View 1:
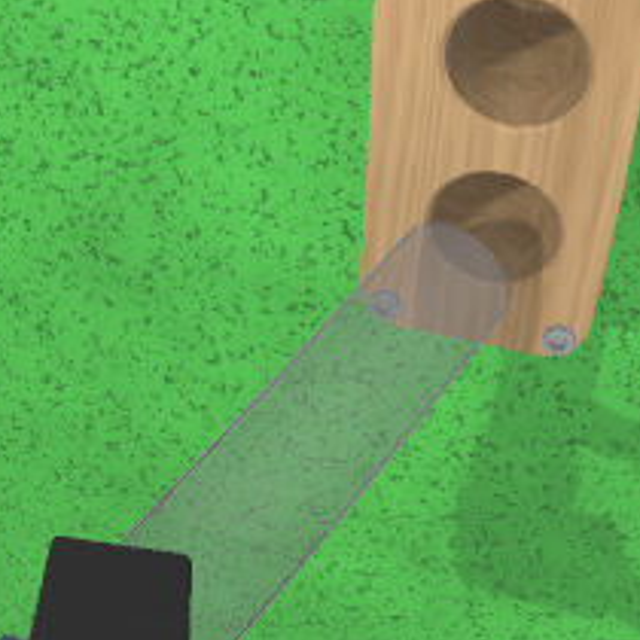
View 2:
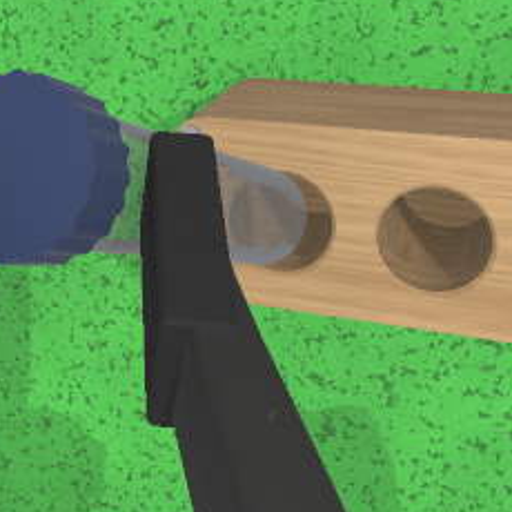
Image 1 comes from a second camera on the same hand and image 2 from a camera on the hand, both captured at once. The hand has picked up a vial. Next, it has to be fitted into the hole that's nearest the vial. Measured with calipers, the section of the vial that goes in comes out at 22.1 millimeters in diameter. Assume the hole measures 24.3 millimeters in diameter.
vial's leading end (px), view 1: (457, 271)
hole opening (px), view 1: (494, 232)
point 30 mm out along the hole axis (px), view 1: (467, 339)
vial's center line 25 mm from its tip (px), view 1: (380, 362)
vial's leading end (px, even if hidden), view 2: (259, 215)
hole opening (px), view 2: (278, 223)
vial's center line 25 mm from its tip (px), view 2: (220, 208)
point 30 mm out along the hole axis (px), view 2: (248, 266)
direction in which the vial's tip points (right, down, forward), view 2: [0.51, 0.12, 0.85]
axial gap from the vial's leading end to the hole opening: 10 mm
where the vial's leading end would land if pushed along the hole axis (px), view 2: (269, 203)
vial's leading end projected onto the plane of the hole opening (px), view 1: (466, 237)

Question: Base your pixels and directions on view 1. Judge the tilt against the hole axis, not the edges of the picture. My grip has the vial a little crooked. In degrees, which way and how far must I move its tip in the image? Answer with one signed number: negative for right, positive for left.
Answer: 19°

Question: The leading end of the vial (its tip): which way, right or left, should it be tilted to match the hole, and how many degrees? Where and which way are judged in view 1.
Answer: Left, 19°

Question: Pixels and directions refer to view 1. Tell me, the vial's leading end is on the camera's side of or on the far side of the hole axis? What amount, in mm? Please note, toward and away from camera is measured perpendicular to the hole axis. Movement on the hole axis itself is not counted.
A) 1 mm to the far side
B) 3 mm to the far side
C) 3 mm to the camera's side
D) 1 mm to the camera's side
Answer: B

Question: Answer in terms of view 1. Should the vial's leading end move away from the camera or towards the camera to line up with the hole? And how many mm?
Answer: 3 mm towards

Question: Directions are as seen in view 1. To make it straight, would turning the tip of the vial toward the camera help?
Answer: No

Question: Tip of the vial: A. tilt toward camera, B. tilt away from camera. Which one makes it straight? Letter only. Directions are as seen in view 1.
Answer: B

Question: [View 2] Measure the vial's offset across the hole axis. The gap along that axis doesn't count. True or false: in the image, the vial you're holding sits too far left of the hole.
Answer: True

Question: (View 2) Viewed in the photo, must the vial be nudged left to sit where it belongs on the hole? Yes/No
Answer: No
